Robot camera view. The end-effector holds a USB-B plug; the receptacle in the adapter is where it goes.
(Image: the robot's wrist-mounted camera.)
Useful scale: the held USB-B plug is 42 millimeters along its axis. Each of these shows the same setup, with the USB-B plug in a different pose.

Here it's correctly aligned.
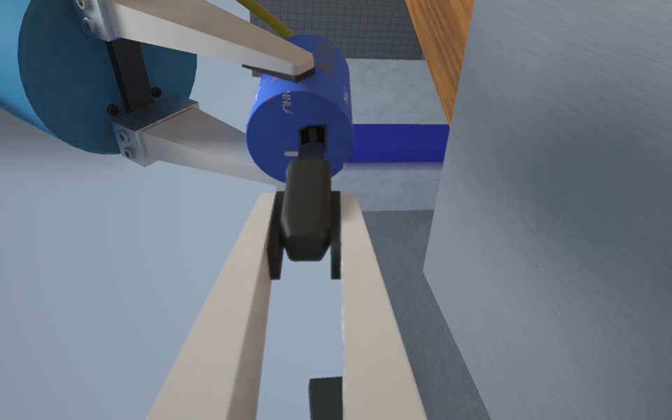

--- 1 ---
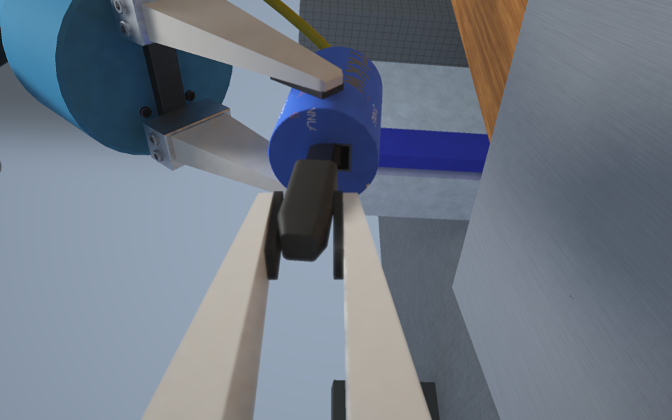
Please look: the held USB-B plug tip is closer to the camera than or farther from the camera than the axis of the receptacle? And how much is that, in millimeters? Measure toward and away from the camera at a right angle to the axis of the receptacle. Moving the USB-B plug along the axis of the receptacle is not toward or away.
Closer, 1.0 mm
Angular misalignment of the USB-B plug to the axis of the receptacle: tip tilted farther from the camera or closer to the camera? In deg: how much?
0.0°
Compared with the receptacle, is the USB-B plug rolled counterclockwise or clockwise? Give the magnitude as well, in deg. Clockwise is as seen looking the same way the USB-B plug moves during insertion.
Counterclockwise, 0.9°
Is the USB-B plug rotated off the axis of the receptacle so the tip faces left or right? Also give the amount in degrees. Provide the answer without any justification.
Right, 0.5°
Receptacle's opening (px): (336, 157)

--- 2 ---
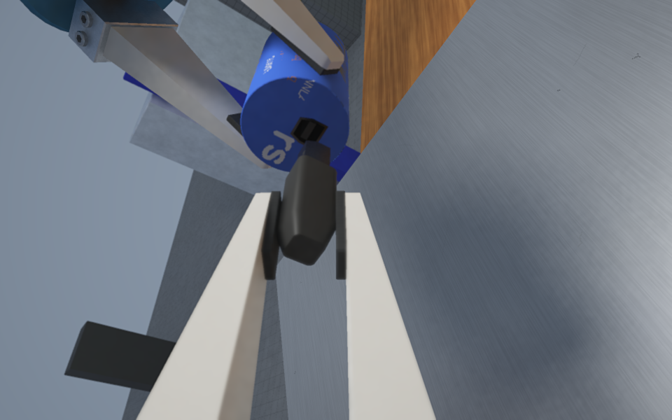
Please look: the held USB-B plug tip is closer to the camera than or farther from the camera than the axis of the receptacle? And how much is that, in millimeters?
Farther, 0.6 mm
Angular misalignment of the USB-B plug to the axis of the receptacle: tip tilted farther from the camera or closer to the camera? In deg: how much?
Closer, 0.2°
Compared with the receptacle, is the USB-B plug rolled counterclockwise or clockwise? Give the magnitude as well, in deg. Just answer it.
Counterclockwise, 0.9°
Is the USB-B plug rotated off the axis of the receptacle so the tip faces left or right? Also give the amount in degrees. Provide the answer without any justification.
Right, 0.2°
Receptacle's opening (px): (308, 132)

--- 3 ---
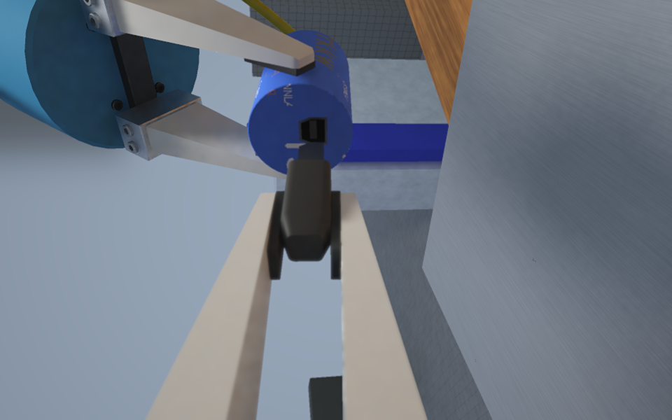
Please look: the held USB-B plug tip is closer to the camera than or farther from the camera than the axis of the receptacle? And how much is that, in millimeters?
Closer, 0.1 mm
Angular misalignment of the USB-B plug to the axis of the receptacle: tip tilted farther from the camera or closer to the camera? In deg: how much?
0.0°
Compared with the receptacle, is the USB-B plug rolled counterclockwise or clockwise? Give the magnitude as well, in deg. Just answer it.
0.0°
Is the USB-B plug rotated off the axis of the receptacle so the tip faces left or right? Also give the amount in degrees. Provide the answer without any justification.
0.0°
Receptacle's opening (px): (313, 131)

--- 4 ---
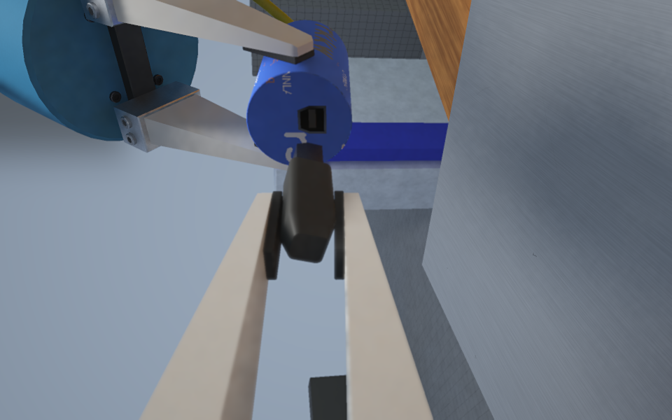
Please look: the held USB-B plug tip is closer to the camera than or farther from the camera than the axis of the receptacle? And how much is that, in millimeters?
Farther, 3.3 mm
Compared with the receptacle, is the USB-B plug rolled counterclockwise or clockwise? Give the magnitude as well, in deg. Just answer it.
Clockwise, 16.6°
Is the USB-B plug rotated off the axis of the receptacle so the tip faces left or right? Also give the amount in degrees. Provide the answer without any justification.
Left, 3.0°
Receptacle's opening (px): (312, 120)

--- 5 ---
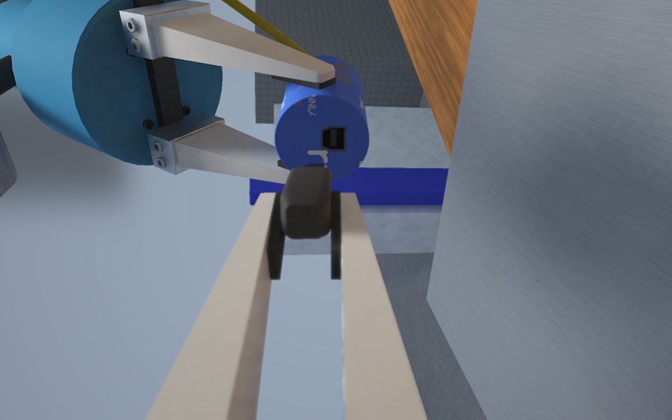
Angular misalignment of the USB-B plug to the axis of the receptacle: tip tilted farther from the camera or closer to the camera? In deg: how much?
Farther, 13.8°
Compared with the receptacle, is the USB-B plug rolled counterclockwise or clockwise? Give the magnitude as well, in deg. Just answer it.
Counterclockwise, 0.2°
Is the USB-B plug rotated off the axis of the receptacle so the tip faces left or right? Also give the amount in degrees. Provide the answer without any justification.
Right, 0.9°
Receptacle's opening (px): (333, 138)

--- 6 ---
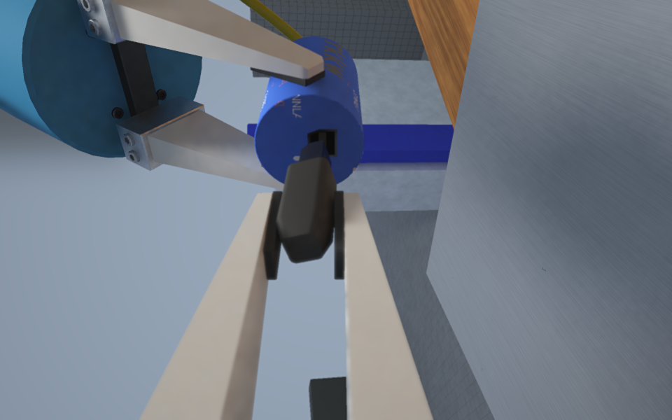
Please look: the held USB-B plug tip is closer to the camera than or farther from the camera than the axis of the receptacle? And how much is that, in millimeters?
Farther, 0.2 mm
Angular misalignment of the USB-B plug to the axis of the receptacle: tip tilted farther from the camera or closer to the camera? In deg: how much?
Closer, 0.4°
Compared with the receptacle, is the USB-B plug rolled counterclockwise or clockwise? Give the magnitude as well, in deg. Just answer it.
Counterclockwise, 16.5°
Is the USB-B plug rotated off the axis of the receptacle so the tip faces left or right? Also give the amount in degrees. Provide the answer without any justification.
Right, 2.5°
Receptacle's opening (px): (322, 143)

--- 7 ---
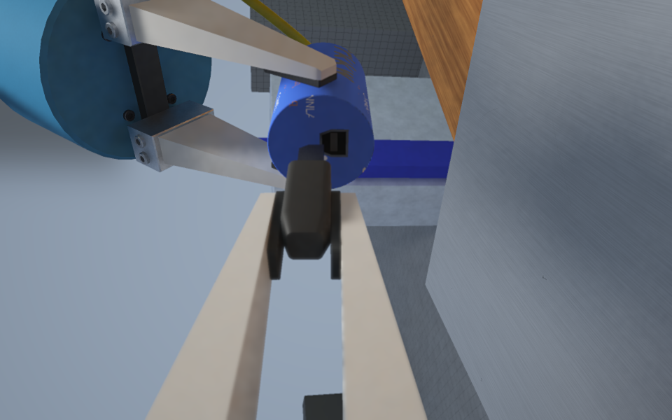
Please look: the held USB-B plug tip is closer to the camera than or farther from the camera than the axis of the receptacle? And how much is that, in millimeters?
Closer, 0.5 mm
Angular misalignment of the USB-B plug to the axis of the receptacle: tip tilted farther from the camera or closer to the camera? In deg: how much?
0.0°
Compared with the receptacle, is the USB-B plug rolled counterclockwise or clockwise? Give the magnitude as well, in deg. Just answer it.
Counterclockwise, 0.8°
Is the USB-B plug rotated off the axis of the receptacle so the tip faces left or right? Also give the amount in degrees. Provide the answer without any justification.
0.0°
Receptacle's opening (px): (333, 143)
